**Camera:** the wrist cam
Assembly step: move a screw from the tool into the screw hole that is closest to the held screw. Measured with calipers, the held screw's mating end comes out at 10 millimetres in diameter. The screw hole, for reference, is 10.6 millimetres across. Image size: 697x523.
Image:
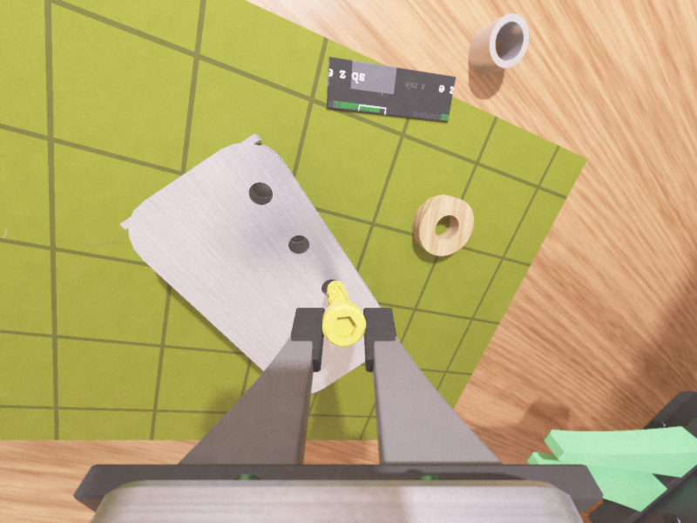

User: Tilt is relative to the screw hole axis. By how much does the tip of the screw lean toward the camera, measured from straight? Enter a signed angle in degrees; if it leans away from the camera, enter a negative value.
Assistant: -16°
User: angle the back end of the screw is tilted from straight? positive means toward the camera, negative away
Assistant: +16°
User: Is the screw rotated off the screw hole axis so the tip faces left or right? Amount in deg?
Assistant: Right, 2°
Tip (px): (336, 289)
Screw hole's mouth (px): (330, 288)
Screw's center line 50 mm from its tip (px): (343, 321)
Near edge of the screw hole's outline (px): (327, 280)
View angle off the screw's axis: 14°
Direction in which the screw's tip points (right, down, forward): [-0.10, -0.15, 0.98]
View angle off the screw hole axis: 29°
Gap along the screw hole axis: 3 mm
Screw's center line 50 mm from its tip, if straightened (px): (359, 348)
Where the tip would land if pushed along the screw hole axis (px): (334, 286)
